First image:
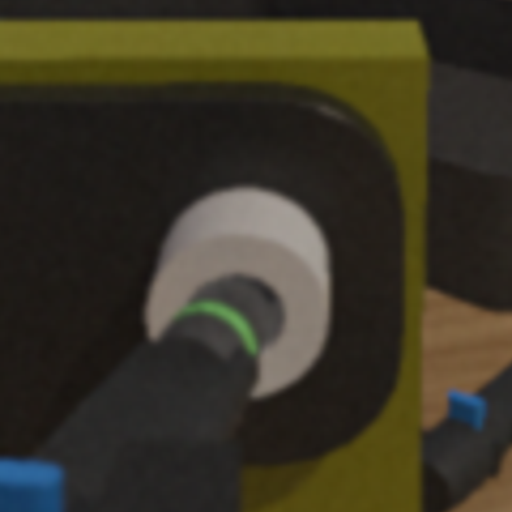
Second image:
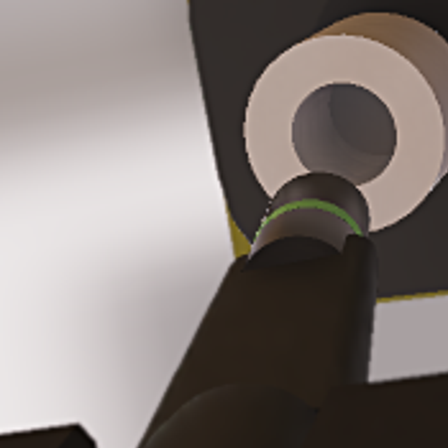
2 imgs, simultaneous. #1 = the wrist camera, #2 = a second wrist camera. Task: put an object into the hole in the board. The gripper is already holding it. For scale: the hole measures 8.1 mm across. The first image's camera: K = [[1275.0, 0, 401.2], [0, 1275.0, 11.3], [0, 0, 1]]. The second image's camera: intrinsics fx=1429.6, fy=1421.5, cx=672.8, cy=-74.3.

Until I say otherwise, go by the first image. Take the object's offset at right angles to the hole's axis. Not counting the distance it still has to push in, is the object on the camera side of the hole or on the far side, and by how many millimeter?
On the camera side, 3.9 mm.

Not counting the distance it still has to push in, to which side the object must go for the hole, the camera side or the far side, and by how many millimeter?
To the far side, 3.9 mm.

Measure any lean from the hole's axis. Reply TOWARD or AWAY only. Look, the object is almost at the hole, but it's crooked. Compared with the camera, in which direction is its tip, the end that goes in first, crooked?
AWAY

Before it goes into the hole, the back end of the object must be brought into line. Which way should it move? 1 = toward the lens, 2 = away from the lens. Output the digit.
2

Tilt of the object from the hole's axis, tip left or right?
Right
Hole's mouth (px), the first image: (238, 317)
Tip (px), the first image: (229, 319)
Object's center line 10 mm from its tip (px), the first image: (191, 372)
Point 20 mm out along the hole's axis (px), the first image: (220, 450)
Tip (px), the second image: (319, 218)
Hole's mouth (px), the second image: (344, 135)
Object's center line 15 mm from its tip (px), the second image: (291, 311)
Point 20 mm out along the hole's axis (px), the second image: (243, 217)
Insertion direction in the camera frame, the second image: [0.08, -0.11, 0.99]
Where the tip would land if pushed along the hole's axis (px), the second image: (354, 185)
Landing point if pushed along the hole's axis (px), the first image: (235, 274)

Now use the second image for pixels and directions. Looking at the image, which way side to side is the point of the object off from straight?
Left

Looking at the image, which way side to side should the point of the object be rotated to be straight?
Right
